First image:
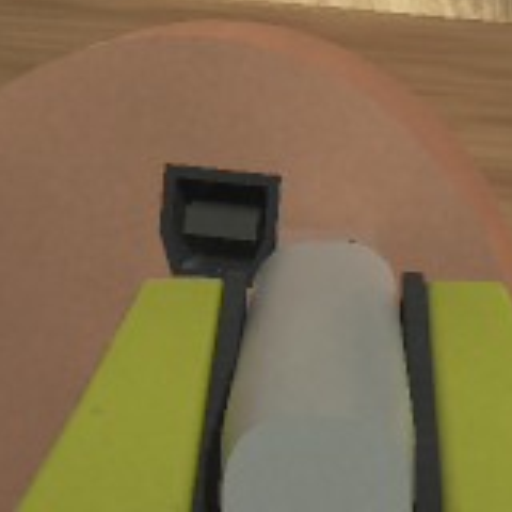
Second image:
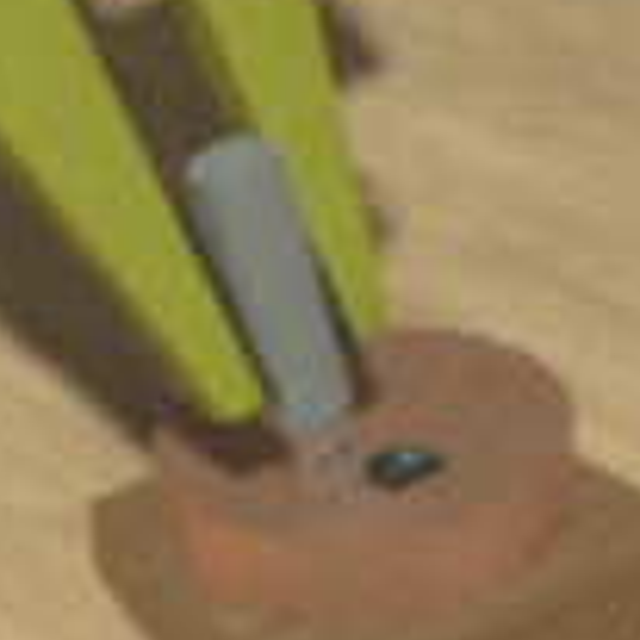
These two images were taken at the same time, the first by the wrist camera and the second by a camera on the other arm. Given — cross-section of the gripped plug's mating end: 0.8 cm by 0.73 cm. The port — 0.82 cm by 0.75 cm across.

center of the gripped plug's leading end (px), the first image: (325, 272)
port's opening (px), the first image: (218, 226)
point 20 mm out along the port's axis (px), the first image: (149, 288)
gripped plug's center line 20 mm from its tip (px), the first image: (322, 346)
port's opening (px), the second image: (399, 466)
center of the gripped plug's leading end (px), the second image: (328, 480)
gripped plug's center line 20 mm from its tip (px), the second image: (290, 358)
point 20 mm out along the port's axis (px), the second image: (388, 332)
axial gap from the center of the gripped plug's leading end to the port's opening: 0.8 mm
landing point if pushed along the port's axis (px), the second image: (328, 485)
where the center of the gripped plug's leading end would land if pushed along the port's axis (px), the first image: (327, 269)
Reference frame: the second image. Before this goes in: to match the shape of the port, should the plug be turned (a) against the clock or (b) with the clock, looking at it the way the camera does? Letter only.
b
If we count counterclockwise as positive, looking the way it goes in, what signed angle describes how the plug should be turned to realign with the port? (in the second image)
-3°
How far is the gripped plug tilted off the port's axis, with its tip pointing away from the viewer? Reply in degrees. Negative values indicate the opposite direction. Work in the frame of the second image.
5
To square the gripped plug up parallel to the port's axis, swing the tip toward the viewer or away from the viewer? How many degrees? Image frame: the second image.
5° toward
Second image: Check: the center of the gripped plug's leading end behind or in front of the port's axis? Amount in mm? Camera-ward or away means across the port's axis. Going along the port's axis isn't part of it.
2.9 mm in front
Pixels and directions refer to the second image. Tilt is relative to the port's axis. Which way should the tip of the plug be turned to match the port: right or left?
Left
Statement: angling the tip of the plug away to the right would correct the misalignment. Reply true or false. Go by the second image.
false
